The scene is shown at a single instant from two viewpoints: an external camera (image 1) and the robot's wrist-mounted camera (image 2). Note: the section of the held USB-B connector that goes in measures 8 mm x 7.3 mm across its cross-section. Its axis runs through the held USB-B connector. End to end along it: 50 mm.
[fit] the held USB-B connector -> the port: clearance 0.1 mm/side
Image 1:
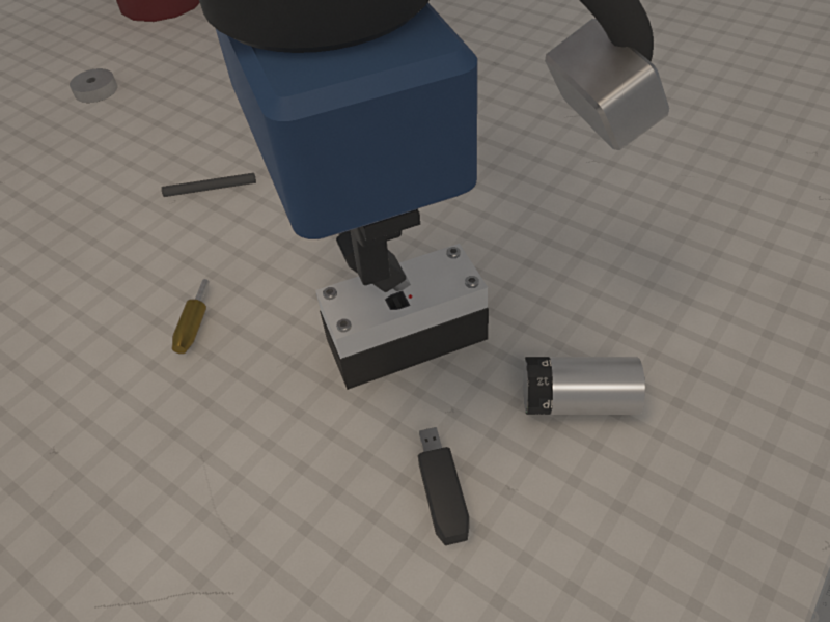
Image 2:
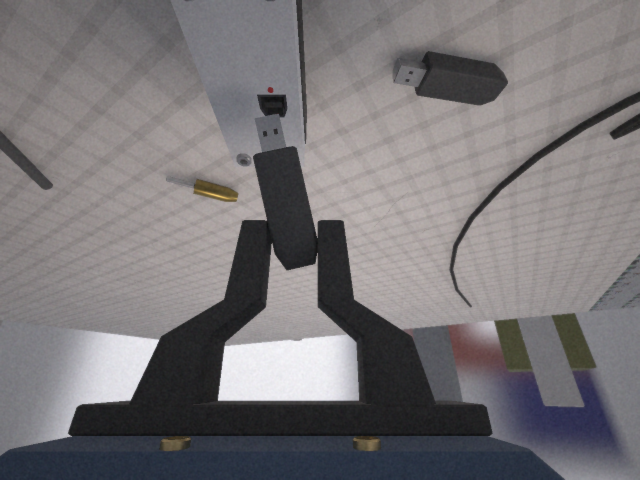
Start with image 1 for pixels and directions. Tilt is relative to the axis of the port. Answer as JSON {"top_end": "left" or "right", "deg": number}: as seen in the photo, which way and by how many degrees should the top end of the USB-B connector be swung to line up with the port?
{"top_end": "right", "deg": 21}
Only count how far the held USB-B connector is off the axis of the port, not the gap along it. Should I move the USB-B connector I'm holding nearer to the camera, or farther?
I should move it nearer.
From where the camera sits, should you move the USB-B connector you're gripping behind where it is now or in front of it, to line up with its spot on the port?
In front
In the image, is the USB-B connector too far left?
No
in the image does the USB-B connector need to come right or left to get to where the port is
left
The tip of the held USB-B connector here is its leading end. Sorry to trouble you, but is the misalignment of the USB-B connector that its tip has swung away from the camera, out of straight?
Yes
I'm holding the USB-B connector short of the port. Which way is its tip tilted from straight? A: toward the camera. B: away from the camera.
B
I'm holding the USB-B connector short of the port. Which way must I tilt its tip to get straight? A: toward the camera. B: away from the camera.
A
